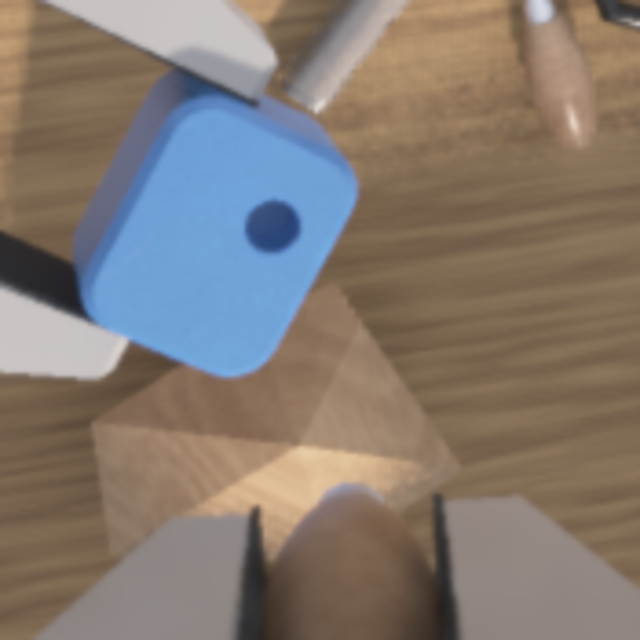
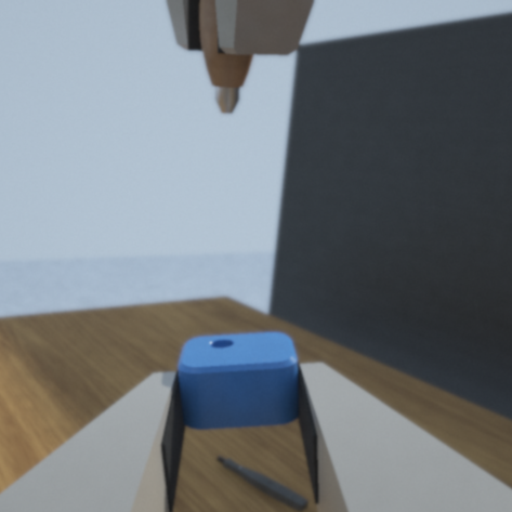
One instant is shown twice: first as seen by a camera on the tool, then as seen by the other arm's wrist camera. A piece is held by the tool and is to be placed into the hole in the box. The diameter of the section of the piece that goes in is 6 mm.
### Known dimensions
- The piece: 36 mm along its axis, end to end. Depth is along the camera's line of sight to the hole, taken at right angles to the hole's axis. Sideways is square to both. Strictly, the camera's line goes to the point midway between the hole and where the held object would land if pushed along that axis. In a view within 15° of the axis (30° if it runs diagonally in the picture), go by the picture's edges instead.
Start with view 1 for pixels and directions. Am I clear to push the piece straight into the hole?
No. Swing the piece's tail end 10.6° right and 5.0° away from the camera, pivoting on its tip. Move the piece 5 mm right and 2 mm toward the camera. Then slide it straight in.
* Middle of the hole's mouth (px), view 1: (272, 226)
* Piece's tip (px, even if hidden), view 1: (350, 497)
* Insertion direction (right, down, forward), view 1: [-0.27, -0.28, 0.92]
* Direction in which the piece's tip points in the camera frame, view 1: [-0.07, -0.29, 0.96]
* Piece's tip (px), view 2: (226, 112)
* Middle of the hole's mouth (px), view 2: (221, 343)
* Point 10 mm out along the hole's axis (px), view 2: (219, 307)
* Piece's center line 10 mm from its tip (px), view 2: (227, 68)
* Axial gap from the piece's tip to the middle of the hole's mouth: 59 mm
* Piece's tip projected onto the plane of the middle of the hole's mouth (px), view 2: (241, 343)
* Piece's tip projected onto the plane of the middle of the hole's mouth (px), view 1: (242, 263)
